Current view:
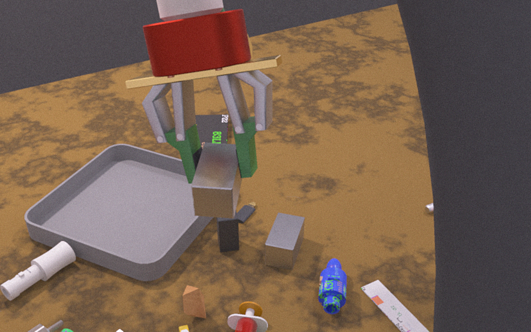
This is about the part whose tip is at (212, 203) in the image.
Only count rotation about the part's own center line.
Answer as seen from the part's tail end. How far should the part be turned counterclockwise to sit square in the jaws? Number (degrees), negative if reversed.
-12.7
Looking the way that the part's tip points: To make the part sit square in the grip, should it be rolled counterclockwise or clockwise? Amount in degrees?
Clockwise, 12.7°
